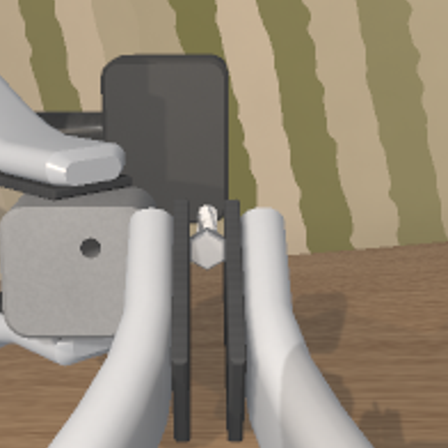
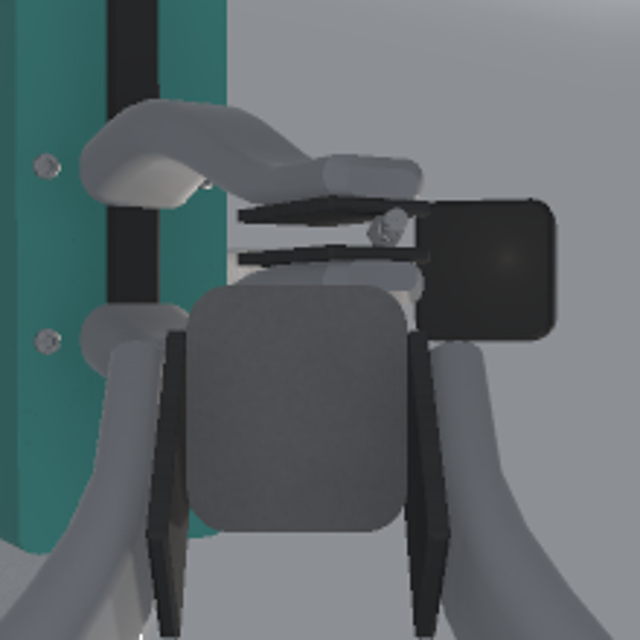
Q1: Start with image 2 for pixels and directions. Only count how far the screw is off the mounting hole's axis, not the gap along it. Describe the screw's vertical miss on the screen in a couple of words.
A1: Too far up
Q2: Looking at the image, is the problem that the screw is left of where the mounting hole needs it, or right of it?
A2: It's right of it.
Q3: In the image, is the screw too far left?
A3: No
